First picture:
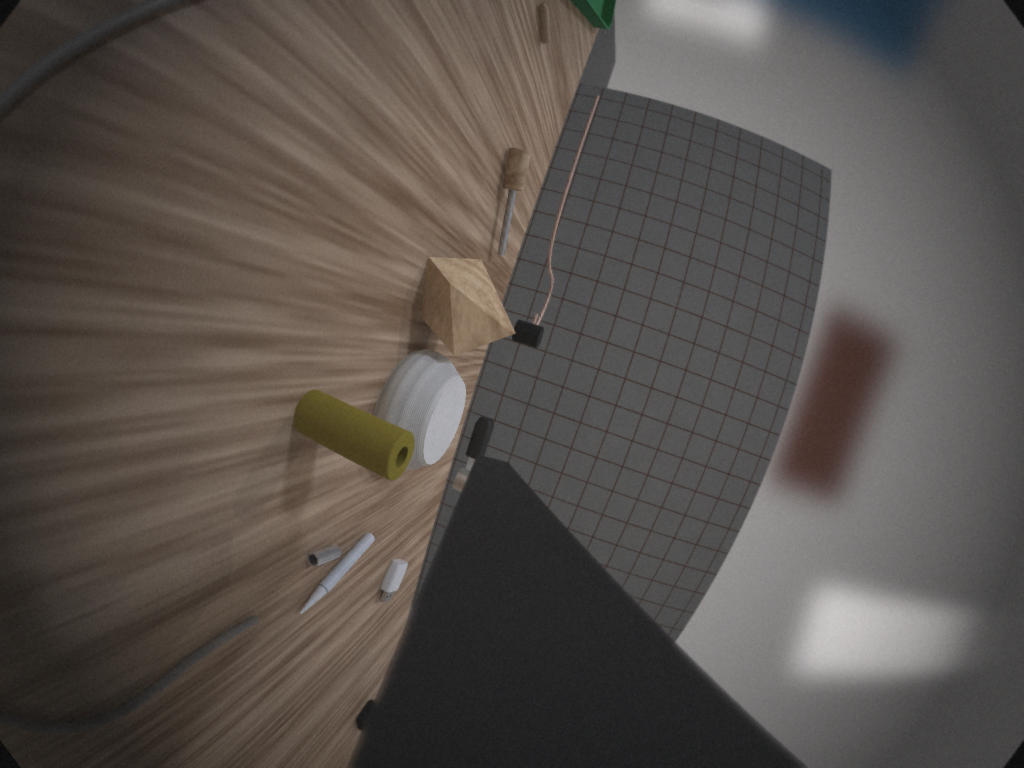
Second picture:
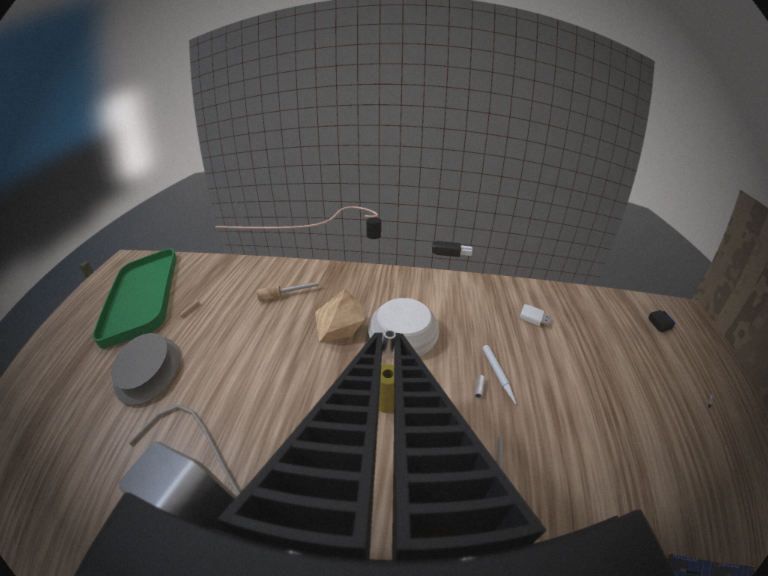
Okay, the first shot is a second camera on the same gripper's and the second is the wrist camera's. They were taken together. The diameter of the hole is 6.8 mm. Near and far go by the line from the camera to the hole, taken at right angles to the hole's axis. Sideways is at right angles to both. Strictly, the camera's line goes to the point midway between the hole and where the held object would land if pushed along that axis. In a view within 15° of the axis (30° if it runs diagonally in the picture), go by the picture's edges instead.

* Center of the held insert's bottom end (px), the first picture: (458, 477)
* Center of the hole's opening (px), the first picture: (401, 456)
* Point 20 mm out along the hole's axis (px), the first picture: (462, 483)
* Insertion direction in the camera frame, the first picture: [-0.93, -0.32, 0.19]
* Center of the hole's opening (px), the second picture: (388, 373)
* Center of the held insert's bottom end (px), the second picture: (387, 354)
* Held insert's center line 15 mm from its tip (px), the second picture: (389, 337)
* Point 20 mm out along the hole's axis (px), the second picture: (388, 353)
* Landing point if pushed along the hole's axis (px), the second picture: (386, 373)
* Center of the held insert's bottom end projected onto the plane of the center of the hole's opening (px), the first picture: (403, 453)
